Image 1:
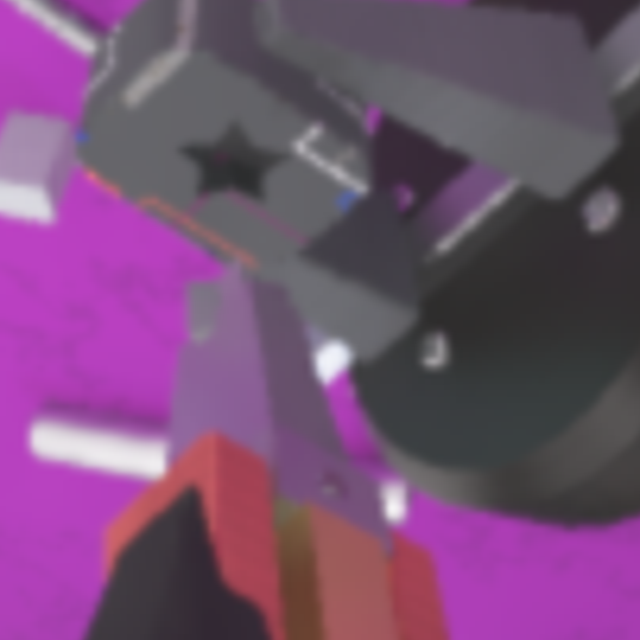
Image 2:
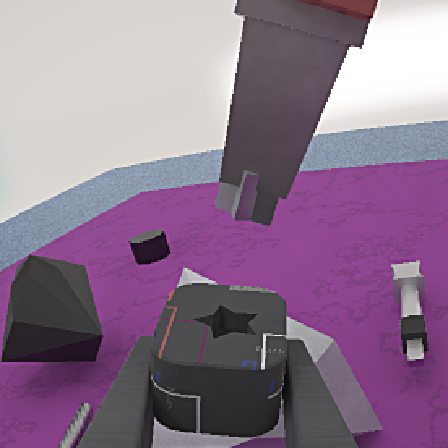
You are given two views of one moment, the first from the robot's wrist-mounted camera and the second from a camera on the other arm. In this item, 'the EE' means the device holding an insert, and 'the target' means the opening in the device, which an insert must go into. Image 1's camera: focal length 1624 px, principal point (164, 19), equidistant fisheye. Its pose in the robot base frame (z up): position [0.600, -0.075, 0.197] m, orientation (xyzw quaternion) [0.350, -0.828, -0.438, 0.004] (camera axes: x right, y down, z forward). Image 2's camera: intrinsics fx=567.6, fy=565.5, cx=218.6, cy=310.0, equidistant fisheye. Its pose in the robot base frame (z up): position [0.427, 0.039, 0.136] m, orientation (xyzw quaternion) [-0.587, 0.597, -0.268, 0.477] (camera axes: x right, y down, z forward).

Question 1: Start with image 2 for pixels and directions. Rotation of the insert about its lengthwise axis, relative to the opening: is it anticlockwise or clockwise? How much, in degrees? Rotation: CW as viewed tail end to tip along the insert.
0 deg
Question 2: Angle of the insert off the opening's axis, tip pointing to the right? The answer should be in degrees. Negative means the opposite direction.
-12
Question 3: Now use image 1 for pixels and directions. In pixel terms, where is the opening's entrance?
(232, 165)
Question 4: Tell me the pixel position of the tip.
(234, 297)
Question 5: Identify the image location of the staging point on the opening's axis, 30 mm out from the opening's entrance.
(215, 359)
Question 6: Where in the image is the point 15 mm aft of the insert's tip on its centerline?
(243, 387)
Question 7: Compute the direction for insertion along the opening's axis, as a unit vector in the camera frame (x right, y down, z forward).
[0.09, -0.61, 0.79]
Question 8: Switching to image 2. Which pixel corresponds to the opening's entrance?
(228, 321)
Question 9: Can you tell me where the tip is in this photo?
(245, 214)
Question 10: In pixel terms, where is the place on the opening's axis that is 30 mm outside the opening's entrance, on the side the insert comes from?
(234, 172)
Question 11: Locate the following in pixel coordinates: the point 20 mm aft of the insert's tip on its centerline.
(275, 106)
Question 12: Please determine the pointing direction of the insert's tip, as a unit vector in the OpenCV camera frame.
[-0.24, 0.85, 0.47]
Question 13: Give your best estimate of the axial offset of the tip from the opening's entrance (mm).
22
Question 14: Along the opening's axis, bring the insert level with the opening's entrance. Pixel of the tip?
(239, 323)
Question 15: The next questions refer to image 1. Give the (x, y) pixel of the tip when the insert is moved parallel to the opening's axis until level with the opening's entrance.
(246, 155)
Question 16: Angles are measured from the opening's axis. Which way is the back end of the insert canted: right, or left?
It's canted right.
